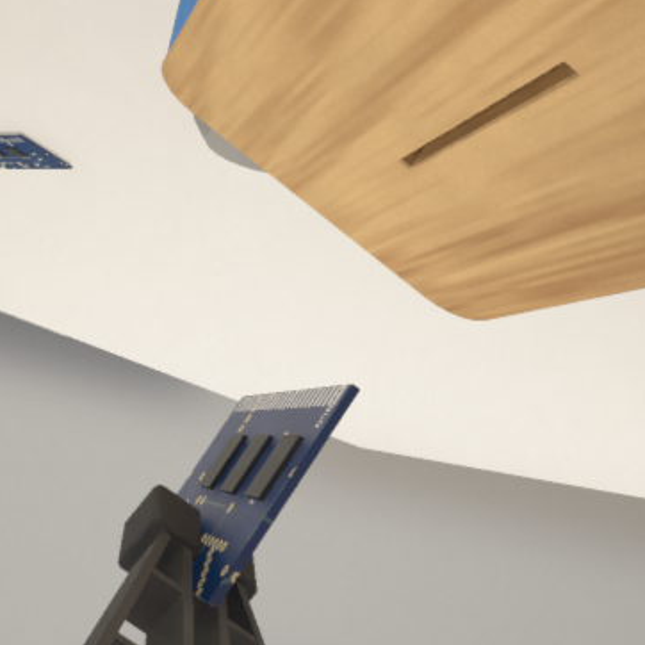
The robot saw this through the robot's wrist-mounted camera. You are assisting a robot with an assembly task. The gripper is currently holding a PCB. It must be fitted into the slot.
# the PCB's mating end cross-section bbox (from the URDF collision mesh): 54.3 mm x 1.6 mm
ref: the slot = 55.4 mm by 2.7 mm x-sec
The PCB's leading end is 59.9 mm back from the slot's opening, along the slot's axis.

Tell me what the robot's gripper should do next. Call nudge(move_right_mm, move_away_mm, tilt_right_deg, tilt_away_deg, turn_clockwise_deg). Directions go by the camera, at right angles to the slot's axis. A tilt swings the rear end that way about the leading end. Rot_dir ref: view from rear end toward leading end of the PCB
nudge(0.3, 0.2, 0, 0, 0)
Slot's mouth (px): (474, 124)
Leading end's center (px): (293, 392)
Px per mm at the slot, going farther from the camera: 3.1
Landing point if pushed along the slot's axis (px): (473, 122)
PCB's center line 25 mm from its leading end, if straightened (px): (212, 512)
